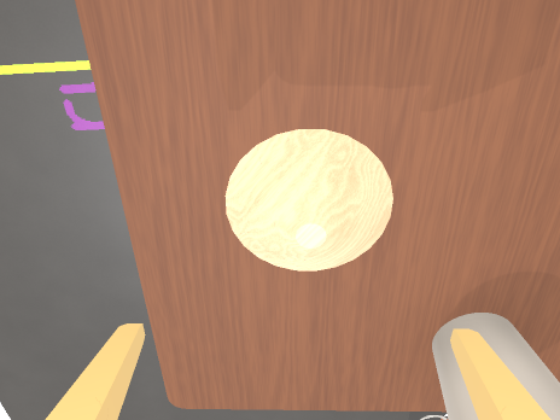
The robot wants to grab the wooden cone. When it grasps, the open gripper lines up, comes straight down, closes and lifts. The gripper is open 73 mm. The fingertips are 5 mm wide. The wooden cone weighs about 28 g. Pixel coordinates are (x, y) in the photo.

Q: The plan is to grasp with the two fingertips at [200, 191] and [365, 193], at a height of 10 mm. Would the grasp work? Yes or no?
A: No
